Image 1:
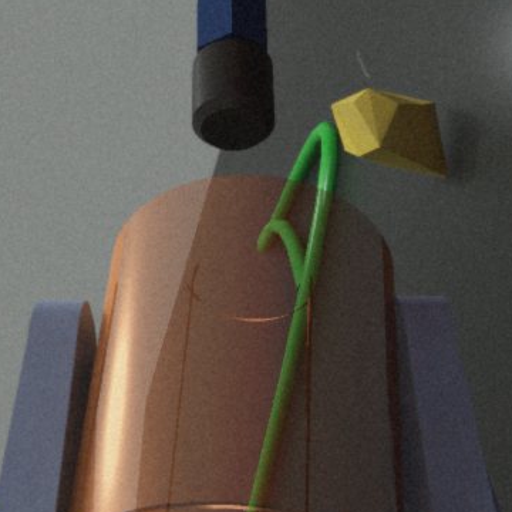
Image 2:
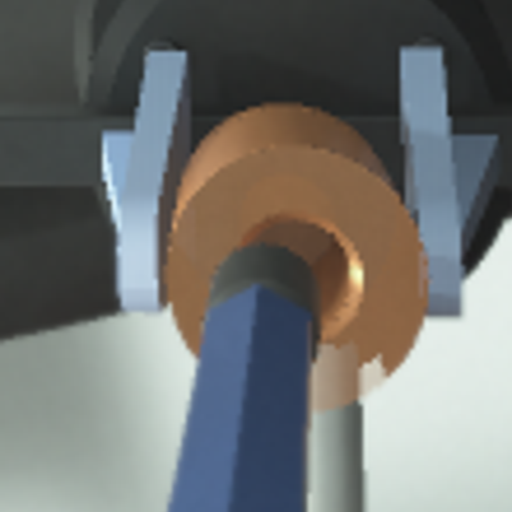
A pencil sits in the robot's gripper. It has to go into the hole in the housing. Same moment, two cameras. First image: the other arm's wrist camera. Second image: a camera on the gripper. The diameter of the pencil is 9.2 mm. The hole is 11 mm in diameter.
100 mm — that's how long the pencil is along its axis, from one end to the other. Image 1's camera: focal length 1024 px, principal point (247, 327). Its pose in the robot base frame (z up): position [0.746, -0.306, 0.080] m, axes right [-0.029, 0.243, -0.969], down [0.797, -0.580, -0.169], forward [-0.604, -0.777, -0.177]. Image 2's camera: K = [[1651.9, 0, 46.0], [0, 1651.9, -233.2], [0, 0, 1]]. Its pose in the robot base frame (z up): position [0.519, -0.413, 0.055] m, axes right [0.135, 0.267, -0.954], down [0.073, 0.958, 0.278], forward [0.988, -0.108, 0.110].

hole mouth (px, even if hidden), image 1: (252, 276)
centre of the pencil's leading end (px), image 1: (233, 130)
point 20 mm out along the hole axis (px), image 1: (262, 128)
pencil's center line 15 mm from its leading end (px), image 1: (232, 30)
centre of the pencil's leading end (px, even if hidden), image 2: (265, 292)
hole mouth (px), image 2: (296, 278)
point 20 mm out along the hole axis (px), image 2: (305, 331)
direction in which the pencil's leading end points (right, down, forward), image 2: [0.17, -0.06, 0.98]
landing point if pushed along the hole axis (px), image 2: (261, 234)
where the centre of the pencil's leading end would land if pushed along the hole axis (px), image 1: (217, 303)

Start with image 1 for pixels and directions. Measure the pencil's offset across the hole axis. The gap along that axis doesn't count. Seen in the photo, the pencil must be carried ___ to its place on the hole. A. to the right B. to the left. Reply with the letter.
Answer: A

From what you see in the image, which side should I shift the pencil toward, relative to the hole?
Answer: The right

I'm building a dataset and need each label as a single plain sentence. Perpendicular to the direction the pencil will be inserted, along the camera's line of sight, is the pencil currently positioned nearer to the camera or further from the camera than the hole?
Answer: It is positioned further from the camera.

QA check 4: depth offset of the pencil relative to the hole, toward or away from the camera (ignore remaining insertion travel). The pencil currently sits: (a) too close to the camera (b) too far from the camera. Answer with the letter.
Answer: b

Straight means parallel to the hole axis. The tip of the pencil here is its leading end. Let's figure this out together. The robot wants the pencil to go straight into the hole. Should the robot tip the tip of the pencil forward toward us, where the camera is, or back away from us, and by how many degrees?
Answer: Forward toward us, 8 degrees.

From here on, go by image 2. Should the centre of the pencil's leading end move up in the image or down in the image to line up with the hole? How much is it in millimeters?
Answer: down, 4.2 mm

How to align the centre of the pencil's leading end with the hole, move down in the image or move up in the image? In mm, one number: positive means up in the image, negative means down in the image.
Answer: -4.2
